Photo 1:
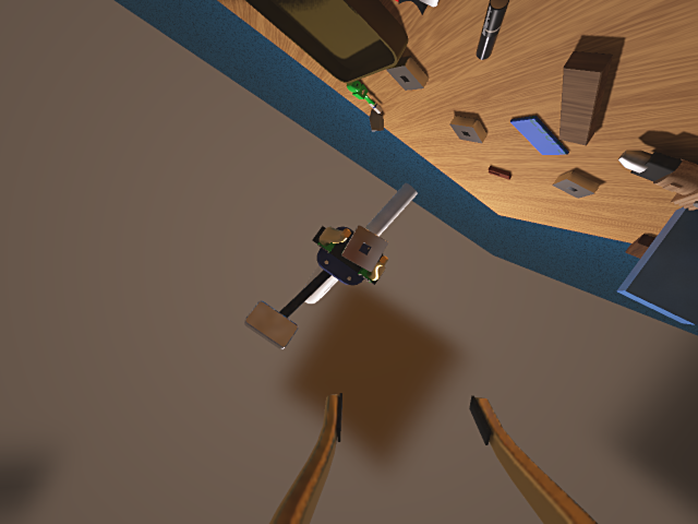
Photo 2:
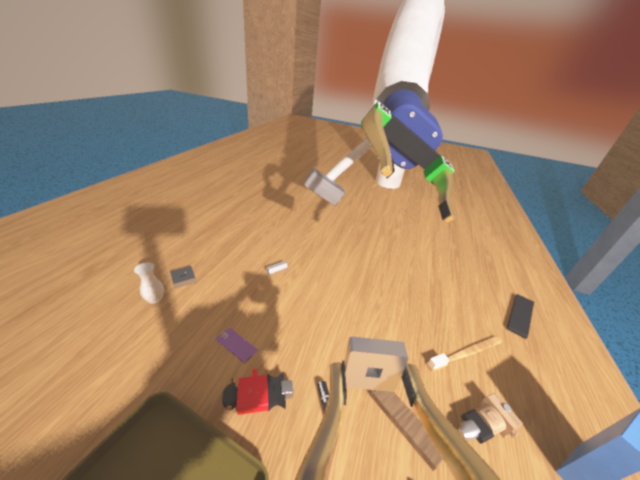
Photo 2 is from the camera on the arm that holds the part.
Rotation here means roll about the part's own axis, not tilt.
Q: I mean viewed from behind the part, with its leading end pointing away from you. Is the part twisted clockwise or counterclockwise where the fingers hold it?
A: Clockwise
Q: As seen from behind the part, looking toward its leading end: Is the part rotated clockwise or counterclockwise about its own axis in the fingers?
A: Clockwise
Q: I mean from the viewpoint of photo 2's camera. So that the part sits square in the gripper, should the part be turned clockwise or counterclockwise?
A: Counterclockwise
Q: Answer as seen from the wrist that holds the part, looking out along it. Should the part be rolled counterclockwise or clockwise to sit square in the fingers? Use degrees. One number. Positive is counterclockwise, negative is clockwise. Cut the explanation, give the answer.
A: +6.0
